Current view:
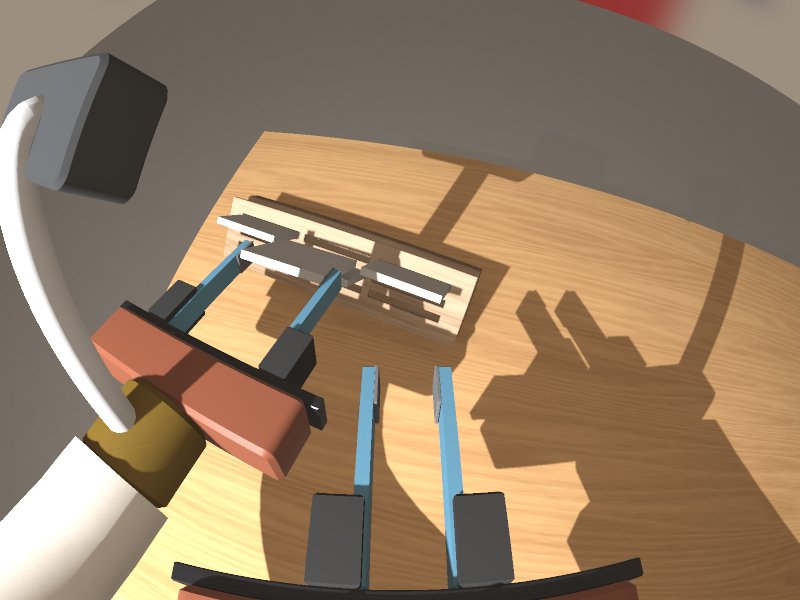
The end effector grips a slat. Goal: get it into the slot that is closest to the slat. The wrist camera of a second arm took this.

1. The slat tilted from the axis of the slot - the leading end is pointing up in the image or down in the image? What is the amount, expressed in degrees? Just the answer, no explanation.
1° up
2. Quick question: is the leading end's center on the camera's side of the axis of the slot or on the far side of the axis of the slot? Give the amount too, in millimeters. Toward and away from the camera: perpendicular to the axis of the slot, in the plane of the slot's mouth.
0 mm
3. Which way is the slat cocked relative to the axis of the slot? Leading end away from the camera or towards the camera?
Away
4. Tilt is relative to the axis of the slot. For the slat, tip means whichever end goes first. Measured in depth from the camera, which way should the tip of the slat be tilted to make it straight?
Toward the camera
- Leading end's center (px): (319,252)
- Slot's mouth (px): (335,248)
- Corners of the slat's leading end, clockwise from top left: (286,239), (357,260), (355,267), (284,246)
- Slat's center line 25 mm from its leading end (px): (303,258)
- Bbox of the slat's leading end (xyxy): [284, 239, 357, 267]
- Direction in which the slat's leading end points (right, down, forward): [0.22, -0.25, 0.94]
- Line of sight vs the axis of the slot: 26°
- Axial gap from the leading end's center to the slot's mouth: 26 mm
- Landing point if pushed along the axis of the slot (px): (335,248)
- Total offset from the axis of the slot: 0 mm
